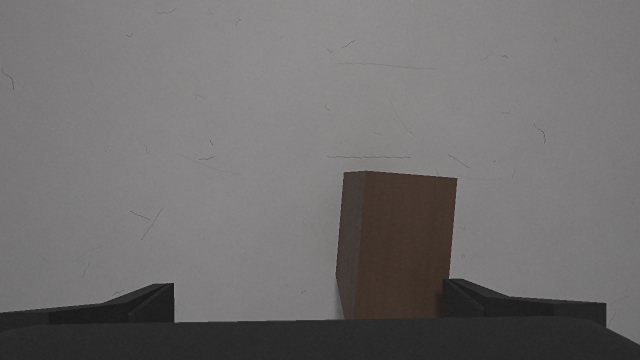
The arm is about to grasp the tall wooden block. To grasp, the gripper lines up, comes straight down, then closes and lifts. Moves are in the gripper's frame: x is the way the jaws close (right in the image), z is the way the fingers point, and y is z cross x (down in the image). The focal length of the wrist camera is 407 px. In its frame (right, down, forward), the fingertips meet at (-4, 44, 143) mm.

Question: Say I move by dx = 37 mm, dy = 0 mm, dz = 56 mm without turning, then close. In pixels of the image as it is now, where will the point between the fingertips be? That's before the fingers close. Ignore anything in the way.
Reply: (385, 266)

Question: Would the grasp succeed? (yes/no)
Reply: yes

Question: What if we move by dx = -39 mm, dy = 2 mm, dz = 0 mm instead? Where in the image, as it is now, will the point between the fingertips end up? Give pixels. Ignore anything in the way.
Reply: (198, 313)

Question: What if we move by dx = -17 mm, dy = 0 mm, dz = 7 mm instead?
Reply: (264, 299)

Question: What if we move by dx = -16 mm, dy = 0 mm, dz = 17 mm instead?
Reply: (269, 292)

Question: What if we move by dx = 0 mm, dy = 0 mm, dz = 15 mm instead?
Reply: (309, 292)

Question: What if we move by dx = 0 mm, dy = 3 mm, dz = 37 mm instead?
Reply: (311, 284)

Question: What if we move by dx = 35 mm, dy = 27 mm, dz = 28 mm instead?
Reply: (393, 346)
